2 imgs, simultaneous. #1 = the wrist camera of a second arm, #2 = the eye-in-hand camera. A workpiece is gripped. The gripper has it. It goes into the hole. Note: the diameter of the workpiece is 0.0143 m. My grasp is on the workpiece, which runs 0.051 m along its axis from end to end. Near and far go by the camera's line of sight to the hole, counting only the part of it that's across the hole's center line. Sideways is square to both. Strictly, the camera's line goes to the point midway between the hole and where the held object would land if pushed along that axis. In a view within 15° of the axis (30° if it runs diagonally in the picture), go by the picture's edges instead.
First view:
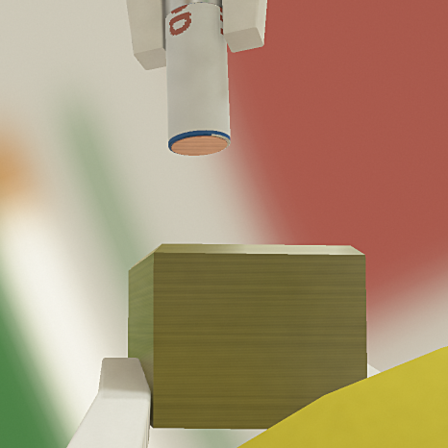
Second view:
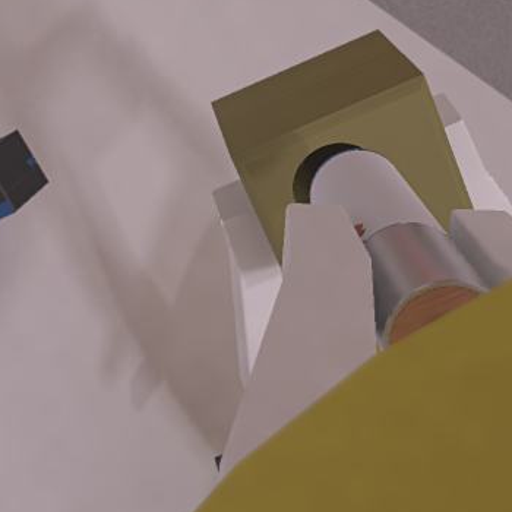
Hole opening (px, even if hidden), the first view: (208, 257)
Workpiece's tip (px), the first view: (199, 146)
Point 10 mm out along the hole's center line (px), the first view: (208, 211)
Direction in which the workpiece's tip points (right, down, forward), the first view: [0.00, 0.99, -0.15]
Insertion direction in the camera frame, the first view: [-0.01, 1.00, -0.06]
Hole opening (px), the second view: (337, 184)
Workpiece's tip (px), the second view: (354, 191)
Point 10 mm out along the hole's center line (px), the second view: (350, 207)
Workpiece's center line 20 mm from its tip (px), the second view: (384, 239)
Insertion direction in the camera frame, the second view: [-0.04, -0.34, 0.94]
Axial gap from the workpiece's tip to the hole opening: 27 mm
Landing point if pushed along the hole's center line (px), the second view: (317, 130)
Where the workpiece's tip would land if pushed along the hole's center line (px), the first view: (199, 263)

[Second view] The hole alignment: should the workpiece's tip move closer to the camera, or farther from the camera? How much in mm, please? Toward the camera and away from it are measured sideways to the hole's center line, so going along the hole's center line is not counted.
11 mm farther

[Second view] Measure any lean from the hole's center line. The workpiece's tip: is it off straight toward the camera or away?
Away, by 5°.
